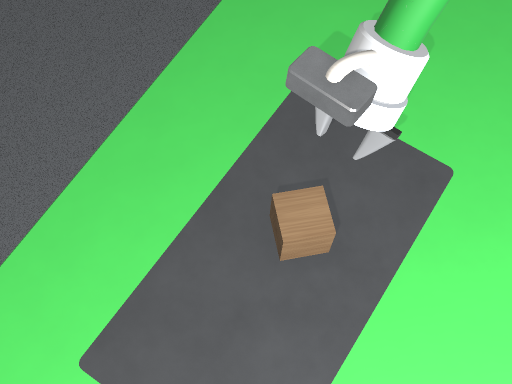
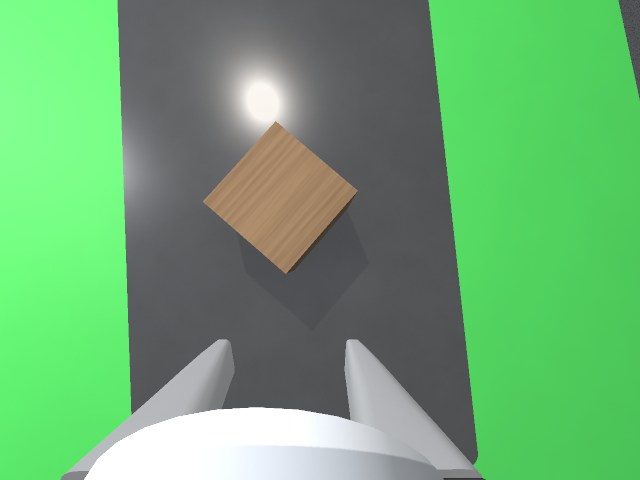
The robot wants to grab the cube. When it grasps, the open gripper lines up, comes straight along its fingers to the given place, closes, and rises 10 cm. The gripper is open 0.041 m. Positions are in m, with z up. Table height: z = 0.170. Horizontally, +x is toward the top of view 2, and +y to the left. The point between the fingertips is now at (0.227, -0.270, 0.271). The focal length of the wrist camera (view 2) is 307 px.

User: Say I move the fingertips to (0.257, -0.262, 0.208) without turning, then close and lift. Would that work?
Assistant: No.

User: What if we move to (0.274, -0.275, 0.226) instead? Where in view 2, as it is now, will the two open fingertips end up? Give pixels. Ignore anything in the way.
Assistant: (268, 236) and (346, 236)

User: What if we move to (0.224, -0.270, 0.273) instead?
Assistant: (231, 368) and (345, 367)
